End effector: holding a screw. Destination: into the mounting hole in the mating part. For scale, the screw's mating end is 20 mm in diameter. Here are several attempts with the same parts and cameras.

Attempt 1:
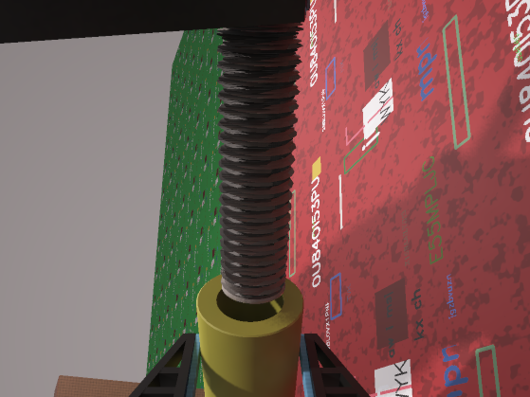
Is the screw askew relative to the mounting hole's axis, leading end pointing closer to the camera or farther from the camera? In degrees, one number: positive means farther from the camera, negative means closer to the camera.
-6
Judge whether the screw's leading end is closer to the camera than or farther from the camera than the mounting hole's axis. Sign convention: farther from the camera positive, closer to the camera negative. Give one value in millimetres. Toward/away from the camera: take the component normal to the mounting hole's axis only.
3
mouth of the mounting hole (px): x=250, y=299

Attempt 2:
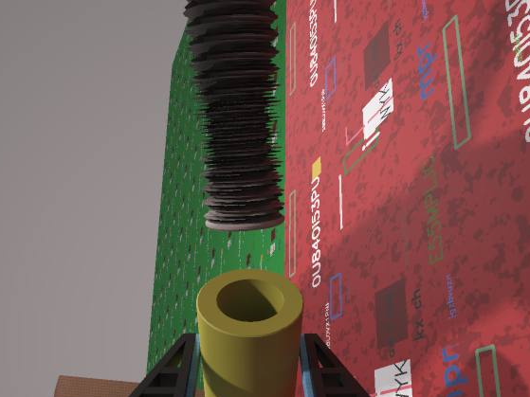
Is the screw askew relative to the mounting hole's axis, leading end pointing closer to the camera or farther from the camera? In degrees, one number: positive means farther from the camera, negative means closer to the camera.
-21
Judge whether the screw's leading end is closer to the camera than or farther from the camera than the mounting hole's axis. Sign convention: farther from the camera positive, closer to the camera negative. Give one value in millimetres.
-11
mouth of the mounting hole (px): x=250, y=299

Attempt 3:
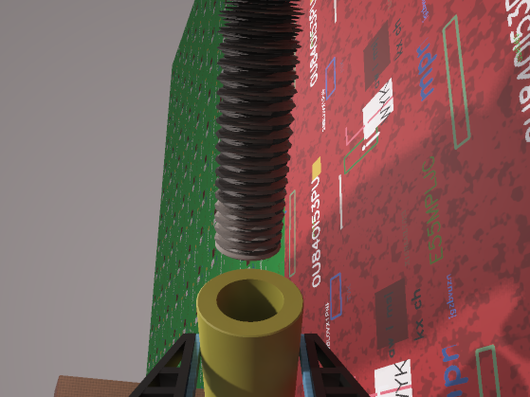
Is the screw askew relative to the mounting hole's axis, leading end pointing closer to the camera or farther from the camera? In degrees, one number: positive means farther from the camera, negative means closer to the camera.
-7
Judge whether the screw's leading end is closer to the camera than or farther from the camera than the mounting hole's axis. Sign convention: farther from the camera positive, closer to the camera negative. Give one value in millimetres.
7
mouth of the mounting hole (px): x=250, y=299
